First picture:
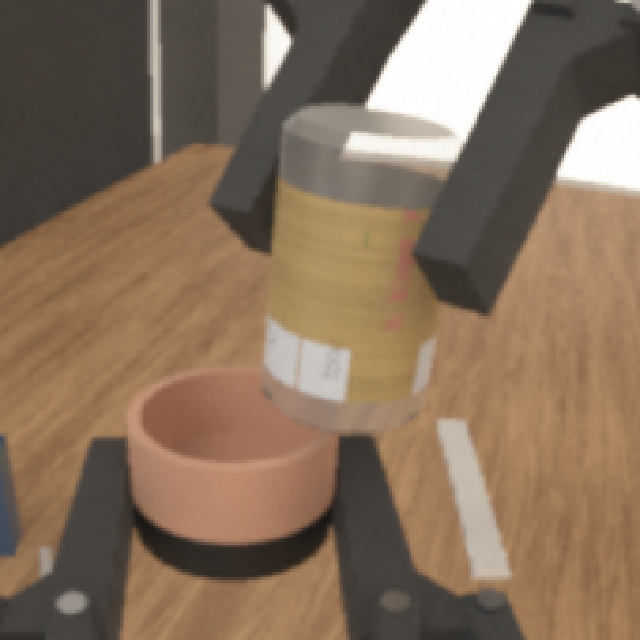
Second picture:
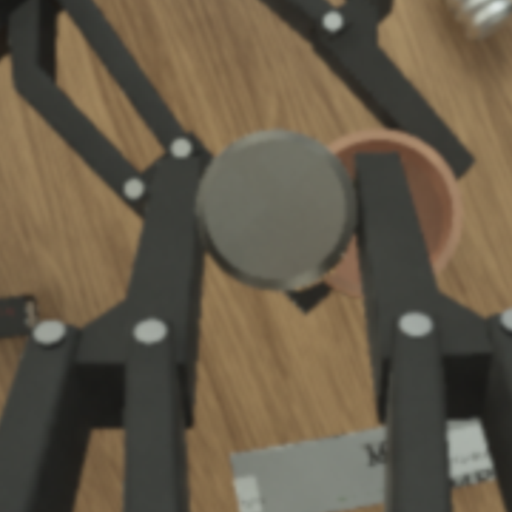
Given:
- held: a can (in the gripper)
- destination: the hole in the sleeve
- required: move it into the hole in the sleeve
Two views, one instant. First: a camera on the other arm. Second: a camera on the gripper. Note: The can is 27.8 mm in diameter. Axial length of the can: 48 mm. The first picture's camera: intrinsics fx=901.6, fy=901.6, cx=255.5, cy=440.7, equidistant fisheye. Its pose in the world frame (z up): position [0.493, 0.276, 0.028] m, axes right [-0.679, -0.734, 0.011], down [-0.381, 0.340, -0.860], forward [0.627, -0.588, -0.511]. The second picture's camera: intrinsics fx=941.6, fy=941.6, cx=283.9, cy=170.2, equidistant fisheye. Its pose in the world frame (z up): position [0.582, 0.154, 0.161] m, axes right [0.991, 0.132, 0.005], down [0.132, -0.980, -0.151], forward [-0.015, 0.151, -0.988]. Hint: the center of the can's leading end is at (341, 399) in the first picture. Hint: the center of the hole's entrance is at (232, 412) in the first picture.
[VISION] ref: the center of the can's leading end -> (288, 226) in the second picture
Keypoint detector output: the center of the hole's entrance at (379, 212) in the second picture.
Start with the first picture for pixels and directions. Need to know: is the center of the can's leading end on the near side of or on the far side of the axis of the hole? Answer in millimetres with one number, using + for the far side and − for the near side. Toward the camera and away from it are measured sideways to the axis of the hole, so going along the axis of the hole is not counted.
-9.4

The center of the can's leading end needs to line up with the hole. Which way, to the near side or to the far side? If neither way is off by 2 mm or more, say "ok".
Far side

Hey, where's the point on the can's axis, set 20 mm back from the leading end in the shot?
(356, 290)

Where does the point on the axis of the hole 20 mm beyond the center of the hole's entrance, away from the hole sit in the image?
(232, 312)

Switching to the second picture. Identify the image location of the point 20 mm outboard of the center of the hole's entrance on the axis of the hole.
(389, 201)

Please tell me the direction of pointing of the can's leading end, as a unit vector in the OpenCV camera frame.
[0.05, 0.12, 0.99]

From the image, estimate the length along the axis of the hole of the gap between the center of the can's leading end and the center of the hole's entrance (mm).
8.5

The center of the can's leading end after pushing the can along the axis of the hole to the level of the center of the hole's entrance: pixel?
(288, 230)

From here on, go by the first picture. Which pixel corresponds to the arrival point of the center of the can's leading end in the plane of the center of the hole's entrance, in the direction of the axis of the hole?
(338, 442)

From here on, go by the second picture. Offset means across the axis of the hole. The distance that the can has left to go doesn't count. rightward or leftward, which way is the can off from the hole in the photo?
leftward
